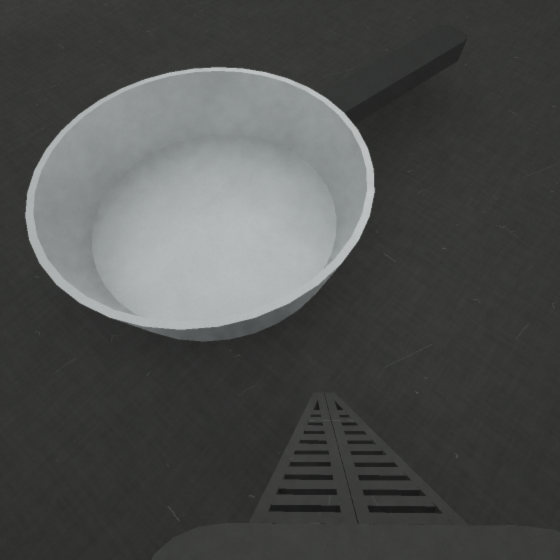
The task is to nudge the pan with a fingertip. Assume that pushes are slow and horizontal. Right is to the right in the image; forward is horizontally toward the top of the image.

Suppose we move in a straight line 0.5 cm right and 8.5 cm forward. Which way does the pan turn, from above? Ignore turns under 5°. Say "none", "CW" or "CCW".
CCW
